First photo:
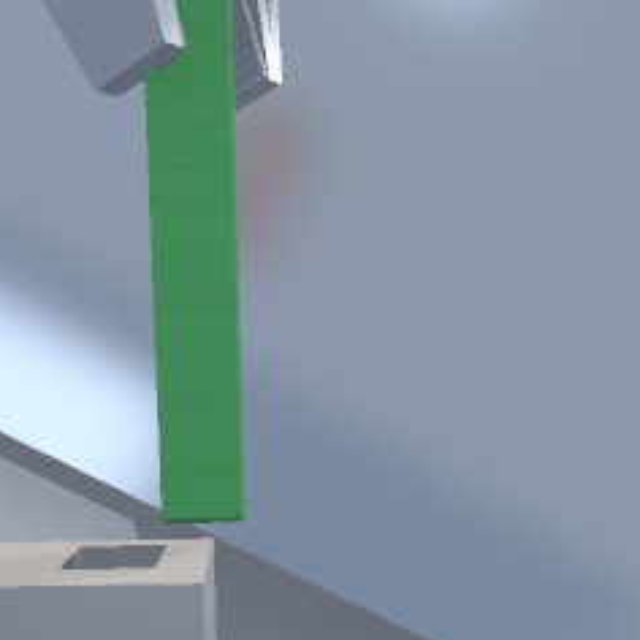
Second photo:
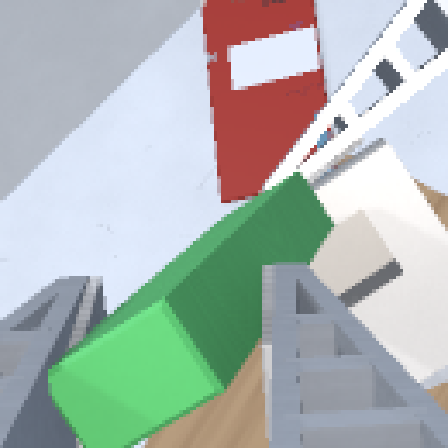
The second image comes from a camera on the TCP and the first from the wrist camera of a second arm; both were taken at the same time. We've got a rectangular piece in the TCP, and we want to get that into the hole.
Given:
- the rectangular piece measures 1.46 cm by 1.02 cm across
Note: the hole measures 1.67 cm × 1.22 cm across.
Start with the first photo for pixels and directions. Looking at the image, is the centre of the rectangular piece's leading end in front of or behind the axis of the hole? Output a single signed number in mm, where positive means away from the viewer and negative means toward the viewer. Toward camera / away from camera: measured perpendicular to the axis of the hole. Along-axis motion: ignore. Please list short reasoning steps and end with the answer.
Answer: Leading end at [205, 522], hole at [115, 556]
Gap along the axis ≈ 3.8 mm
Pushed straight in, it lands at [206, 550]
Its miss has a component of 3.0 px away from the viewer
Scale that way ≈ 1.34 px/mm
Offset = 3.0 / 1.34 = 2.2 mm
Answer: 2.2
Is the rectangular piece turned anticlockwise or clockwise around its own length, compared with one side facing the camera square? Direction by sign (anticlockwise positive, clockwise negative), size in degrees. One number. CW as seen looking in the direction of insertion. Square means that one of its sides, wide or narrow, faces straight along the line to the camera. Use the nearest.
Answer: -4
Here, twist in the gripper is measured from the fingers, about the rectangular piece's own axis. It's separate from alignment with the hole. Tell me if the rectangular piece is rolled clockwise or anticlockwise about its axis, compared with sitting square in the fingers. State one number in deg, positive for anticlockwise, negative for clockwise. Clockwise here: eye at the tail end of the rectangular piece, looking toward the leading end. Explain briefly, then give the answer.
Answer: Across its leading end, its midline runs from [172, 523] to [239, 521]
Square in the fingers, that would run from [178, 523] to [234, 521]
So it's rolled about 30° anticlockwise
Answer: 30
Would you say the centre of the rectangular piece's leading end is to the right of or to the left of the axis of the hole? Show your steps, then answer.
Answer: Leading end at [205, 522], hole at [115, 556]
Gap along the axis ≈ 3.8 mm
Pushed straight in, it lands at [206, 550]
Its miss has a component of 90.9 px to the right
Scale that way ≈ 7.45 px/mm
Offset = 90.9 / 7.45 = 12.2 mm
Answer: right
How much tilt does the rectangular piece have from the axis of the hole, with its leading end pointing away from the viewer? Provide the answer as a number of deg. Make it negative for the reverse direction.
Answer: -9
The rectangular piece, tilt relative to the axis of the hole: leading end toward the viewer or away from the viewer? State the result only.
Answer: toward
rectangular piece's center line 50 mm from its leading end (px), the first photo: [193, 125]
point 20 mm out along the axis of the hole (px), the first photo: [107, 400]
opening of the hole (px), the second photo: [339, 269]
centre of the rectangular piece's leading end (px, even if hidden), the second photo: [278, 220]
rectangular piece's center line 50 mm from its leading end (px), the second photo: [208, 297]
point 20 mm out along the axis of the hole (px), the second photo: [339, 286]
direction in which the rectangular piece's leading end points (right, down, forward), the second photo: [0.12, -0.19, 0.97]
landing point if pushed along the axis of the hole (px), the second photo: [280, 218]
